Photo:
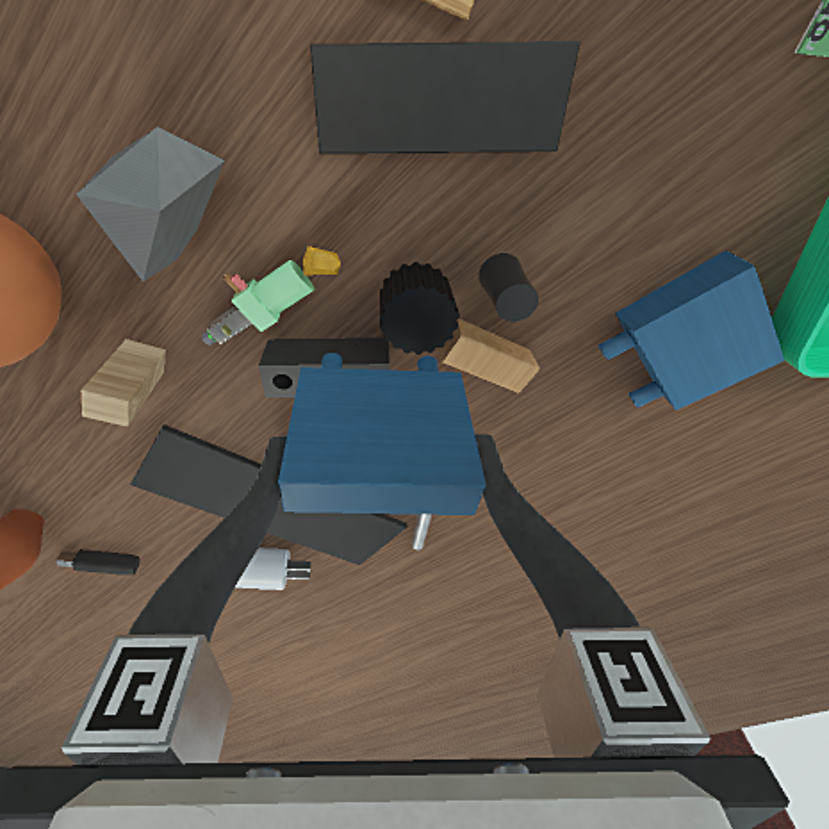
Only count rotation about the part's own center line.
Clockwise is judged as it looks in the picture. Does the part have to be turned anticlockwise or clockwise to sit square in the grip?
anticlockwise

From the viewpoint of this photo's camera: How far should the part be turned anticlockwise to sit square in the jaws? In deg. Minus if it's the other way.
3

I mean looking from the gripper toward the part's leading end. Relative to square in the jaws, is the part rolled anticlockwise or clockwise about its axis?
clockwise

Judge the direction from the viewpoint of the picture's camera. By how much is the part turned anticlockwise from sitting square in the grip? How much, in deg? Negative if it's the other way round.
-3
